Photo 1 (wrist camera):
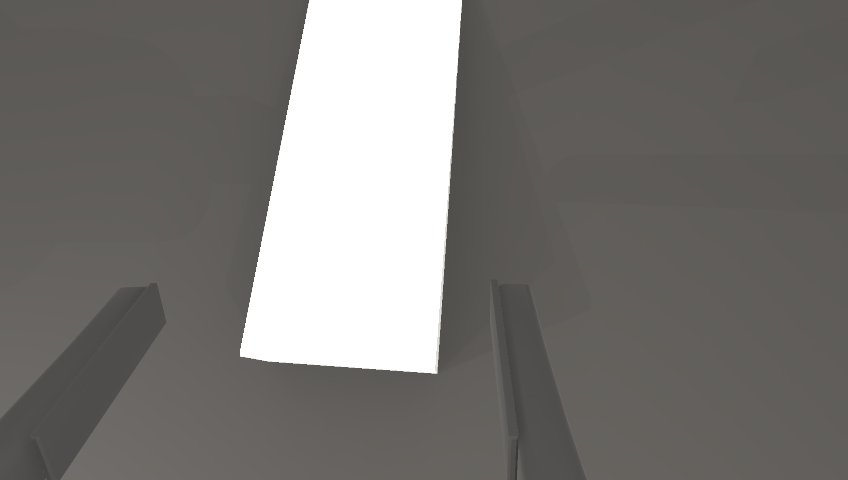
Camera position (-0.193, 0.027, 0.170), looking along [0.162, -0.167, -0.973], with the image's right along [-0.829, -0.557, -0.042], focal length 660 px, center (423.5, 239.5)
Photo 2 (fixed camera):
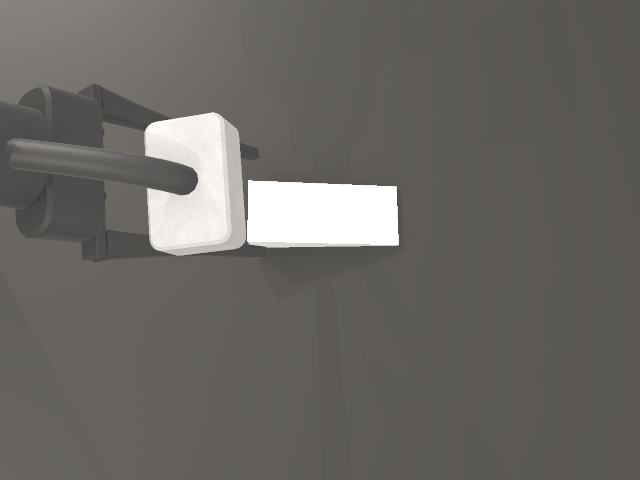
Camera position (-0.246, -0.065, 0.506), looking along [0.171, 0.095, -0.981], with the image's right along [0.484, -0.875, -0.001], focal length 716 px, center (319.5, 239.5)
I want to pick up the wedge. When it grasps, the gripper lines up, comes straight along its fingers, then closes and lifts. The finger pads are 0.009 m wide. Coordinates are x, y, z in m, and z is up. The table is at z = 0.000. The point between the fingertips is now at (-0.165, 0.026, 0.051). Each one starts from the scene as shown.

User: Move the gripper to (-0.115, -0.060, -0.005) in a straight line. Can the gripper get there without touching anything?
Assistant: No

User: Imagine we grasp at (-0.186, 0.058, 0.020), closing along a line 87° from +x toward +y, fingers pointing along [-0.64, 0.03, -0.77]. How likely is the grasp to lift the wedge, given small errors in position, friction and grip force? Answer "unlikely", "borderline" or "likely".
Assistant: unlikely

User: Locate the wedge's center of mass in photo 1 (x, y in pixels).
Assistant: (362, 210)

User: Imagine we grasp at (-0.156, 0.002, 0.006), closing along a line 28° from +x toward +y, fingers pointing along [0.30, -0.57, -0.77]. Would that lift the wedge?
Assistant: Yes

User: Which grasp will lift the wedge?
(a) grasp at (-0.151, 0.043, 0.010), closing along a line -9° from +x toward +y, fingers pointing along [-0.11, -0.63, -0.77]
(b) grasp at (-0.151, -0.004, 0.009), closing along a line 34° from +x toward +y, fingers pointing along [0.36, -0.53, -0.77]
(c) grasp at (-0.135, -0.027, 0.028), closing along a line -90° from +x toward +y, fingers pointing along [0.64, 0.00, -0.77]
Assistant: (b)

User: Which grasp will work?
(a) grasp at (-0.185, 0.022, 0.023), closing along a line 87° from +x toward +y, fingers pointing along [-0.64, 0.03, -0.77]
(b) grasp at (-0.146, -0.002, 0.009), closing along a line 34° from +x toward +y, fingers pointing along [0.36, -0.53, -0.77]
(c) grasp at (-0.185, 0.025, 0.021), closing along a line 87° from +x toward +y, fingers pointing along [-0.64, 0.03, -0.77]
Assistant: (b)

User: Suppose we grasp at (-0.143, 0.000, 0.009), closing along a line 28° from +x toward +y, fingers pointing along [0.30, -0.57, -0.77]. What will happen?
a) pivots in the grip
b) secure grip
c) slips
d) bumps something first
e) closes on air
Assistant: b

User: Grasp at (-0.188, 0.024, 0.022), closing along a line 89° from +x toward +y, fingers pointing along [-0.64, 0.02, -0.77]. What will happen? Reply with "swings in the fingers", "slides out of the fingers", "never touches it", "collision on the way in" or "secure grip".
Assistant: slides out of the fingers

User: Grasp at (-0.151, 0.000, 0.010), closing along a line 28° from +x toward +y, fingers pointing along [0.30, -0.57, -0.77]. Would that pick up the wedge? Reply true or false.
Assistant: true

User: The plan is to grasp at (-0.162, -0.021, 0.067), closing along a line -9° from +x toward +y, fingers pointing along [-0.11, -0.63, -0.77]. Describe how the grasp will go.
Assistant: The fingers miss it, and close on air.
